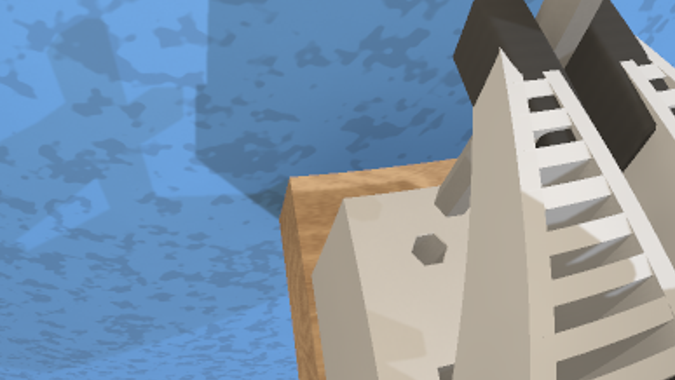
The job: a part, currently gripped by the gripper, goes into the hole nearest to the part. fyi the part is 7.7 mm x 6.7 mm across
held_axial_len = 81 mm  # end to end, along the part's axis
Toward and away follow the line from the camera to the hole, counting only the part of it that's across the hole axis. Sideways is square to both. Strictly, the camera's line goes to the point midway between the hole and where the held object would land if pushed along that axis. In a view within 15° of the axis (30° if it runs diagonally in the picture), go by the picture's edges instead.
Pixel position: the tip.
(450, 202)

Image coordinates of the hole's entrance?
(429, 249)

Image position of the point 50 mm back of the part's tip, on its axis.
(556, 31)

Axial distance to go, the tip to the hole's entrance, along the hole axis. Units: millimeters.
13.4 mm

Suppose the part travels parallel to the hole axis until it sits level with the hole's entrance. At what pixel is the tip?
(430, 232)

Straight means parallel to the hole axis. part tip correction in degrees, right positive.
2

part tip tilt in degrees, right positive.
-2

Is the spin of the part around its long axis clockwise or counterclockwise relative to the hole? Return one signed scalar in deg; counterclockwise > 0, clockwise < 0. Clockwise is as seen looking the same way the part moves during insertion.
-2

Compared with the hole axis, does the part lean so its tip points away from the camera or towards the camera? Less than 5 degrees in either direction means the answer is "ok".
ok

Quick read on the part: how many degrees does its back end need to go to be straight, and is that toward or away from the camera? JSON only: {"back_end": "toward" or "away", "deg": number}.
{"back_end": "away", "deg": 3}

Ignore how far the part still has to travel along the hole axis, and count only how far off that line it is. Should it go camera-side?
Yes.

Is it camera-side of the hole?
No.
